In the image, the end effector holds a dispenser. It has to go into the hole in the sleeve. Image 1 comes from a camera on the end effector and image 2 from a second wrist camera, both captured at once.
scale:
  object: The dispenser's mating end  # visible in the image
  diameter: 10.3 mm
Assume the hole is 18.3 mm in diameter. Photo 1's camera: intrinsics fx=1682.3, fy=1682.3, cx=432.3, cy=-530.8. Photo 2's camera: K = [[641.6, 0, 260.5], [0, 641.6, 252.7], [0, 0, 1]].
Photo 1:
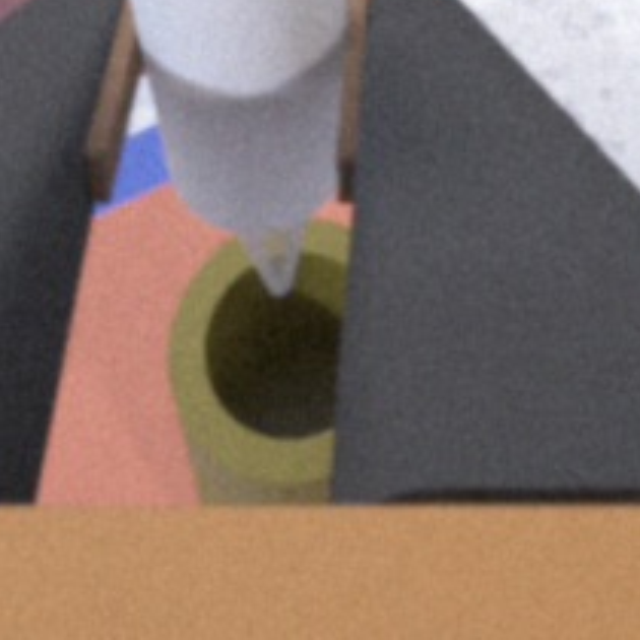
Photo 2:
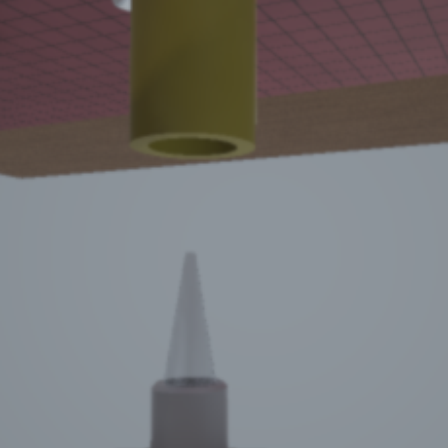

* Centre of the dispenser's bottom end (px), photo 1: (279, 283)
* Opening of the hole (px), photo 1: (294, 342)
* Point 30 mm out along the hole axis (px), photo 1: (276, 204)
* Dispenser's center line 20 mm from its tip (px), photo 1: (265, 178)
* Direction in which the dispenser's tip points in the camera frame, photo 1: [0.00, 0.75, 0.66]
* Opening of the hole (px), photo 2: (193, 147)
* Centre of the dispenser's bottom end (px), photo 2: (190, 252)
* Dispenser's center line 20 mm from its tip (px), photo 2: (190, 353)
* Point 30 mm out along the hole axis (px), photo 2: (192, 293)
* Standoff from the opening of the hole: 21.8 mm
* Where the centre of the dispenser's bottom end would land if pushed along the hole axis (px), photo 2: (191, 143)
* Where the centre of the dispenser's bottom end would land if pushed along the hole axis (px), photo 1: (292, 378)
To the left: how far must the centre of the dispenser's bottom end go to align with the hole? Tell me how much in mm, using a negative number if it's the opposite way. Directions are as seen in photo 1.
-0.6
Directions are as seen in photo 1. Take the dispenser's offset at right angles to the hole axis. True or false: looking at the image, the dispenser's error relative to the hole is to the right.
False
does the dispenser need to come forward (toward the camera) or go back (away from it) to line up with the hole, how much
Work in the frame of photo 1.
back, 3.4 mm
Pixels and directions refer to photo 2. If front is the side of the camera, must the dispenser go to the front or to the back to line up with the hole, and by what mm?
To the back, 3.4 mm.
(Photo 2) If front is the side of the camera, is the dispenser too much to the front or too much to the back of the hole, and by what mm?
Too much to the front, 3.4 mm.
